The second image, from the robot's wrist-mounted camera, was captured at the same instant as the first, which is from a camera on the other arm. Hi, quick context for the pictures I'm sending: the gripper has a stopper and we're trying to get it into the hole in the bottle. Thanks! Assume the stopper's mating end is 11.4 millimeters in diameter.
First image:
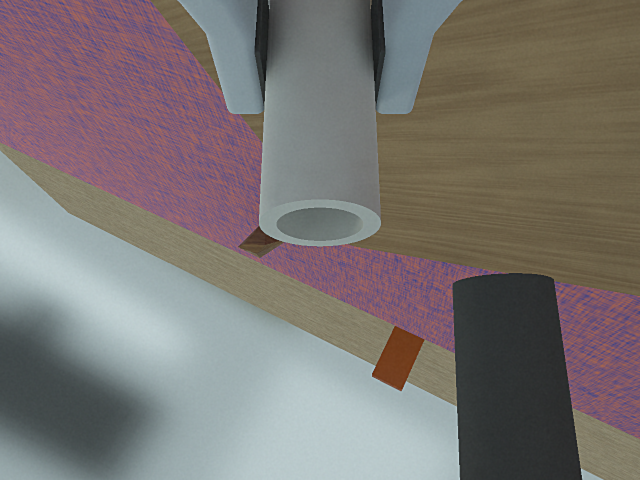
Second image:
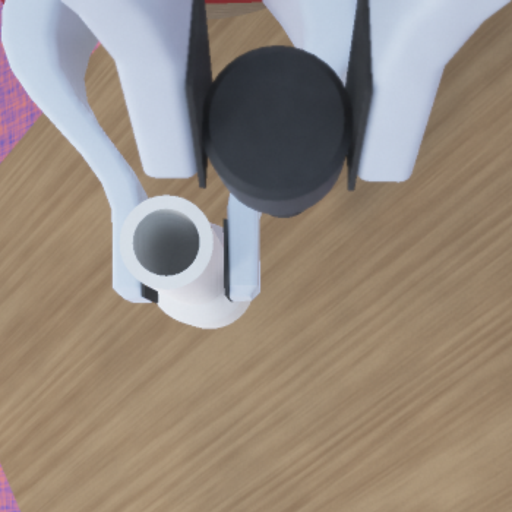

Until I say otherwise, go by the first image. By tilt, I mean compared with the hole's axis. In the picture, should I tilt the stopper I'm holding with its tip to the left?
Yes
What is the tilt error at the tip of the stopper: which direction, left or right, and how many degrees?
Right, 2°
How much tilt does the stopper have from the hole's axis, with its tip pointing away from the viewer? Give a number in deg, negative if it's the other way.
-4
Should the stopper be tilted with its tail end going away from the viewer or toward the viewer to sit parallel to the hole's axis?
Toward
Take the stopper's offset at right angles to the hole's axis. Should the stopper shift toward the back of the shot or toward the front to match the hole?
Toward the back
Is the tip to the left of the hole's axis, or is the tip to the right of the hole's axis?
Right
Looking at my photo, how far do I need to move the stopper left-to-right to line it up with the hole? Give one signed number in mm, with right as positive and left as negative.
-21.3 mm
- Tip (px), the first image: [501, 283]
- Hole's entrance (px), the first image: [320, 225]
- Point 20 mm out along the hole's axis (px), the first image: [320, 381]
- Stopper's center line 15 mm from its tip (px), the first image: [514, 426]
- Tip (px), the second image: [283, 183]
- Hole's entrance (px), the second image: [166, 242]
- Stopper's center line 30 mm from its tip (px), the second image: [278, 139]
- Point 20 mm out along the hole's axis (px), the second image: [142, 220]
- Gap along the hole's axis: 10.0 mm
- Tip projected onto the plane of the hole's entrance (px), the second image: [283, 197]
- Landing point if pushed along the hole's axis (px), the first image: [490, 202]
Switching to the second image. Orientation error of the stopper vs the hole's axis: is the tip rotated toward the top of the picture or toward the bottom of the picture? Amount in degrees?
Up, 4°
